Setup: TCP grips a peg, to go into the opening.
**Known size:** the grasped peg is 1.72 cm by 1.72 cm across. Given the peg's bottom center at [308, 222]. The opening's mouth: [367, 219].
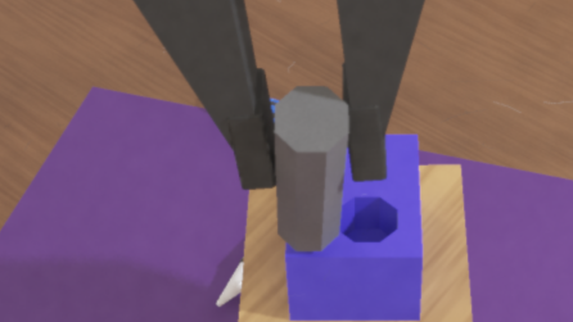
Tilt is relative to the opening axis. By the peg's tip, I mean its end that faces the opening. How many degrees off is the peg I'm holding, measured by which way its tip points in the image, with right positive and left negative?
-2°
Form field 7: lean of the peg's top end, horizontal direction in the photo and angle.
Right, 2°
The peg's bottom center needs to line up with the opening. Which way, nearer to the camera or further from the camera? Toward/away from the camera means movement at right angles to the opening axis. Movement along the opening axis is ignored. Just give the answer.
Further
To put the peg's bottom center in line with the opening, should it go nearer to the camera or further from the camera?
Further
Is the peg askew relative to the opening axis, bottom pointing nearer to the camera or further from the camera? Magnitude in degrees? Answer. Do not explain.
Further, 20°
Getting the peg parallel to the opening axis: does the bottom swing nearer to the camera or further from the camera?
Nearer
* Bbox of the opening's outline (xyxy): [336, 196, 398, 242]
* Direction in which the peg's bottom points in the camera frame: [0.00, 0.39, 0.92]
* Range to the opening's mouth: 36.4 cm
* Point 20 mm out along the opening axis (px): [366, 170]
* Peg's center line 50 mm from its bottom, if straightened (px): [301, 89]
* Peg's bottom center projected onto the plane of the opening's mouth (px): [309, 234]
